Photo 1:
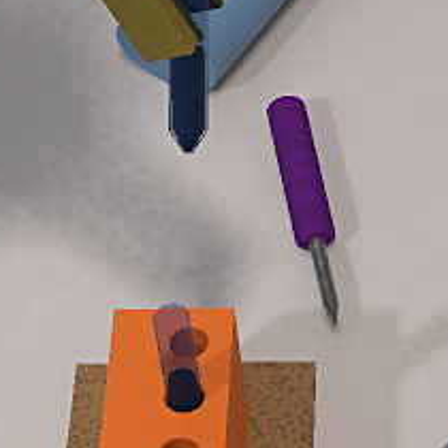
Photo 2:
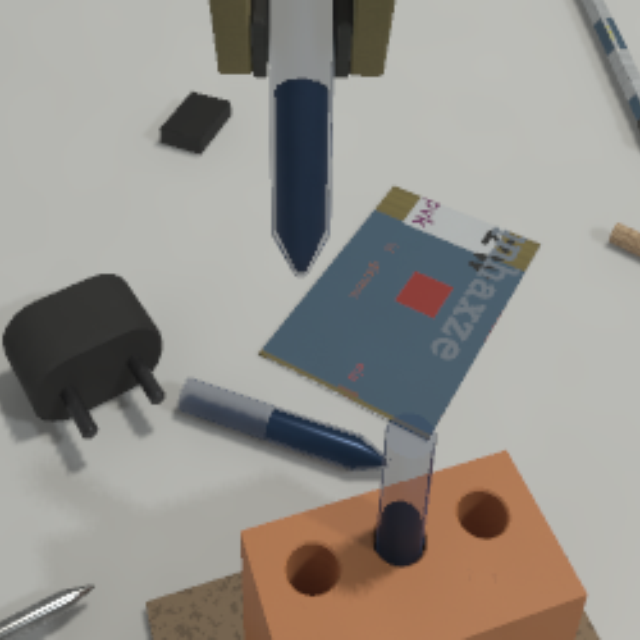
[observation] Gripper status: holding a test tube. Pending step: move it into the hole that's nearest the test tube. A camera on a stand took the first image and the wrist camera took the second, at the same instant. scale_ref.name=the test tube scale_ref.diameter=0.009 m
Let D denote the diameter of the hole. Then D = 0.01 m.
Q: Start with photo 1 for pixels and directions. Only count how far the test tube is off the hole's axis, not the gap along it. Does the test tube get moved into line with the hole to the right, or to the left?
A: left

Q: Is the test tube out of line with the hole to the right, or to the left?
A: right

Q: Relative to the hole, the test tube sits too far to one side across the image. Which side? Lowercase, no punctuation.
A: right

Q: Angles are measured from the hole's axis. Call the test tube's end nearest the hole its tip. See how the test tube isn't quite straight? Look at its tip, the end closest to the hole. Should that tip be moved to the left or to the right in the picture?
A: Right

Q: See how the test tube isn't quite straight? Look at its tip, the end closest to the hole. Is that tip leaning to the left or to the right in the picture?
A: Left

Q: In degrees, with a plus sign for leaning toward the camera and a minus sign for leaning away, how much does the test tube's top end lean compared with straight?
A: +2°

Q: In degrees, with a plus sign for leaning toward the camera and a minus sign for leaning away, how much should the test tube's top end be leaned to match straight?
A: -2°

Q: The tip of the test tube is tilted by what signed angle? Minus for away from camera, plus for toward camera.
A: -2°
